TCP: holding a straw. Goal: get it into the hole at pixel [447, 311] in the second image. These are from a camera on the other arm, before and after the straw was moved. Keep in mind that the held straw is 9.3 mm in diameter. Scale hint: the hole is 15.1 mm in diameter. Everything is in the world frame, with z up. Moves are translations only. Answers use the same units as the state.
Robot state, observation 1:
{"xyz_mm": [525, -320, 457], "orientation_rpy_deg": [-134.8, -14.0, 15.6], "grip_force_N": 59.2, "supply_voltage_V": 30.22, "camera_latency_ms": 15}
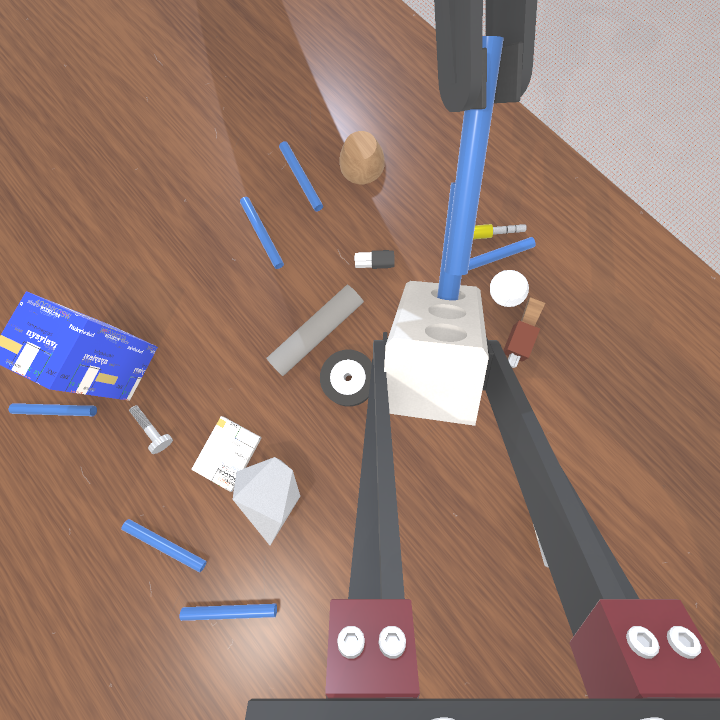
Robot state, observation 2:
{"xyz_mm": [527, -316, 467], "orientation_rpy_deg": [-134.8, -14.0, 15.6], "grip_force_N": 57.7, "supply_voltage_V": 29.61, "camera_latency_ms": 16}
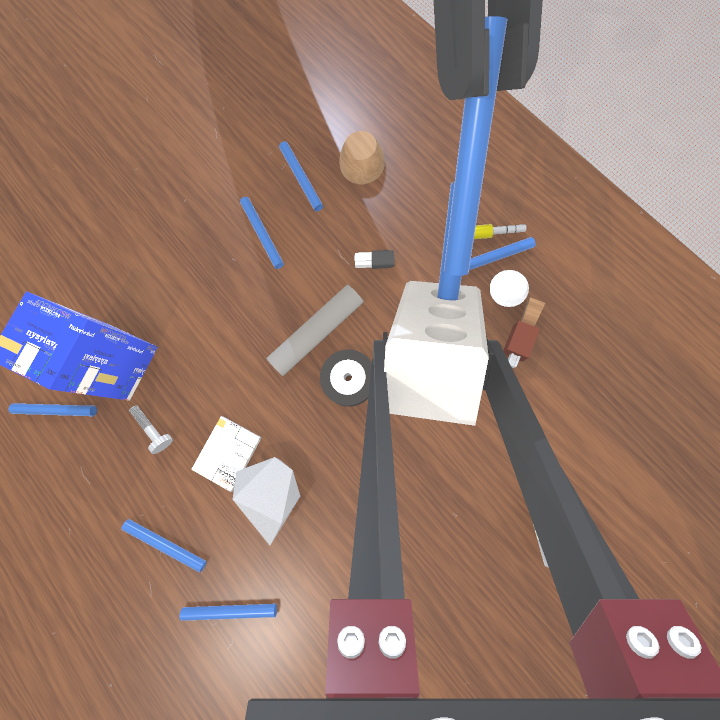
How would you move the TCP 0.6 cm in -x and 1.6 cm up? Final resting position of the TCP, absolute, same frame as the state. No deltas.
[521, -316, 483]
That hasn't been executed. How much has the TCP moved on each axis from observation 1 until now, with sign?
[2, 4, 10]
